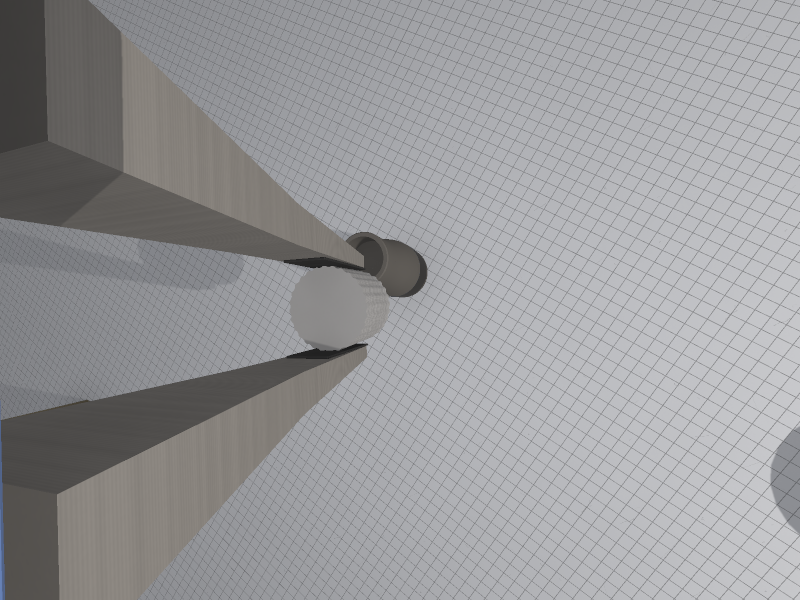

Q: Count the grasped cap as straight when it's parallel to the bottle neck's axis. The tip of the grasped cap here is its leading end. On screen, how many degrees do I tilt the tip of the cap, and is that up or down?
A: 2°, down

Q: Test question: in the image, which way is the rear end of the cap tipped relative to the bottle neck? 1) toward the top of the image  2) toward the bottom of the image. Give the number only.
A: 2

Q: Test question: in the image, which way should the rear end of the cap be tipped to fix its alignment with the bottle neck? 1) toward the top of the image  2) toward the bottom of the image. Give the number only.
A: 1

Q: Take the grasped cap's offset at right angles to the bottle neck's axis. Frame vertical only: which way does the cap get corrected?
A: Toward the top

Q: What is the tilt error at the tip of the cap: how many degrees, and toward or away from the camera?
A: 2° away from the camera

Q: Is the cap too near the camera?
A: Yes
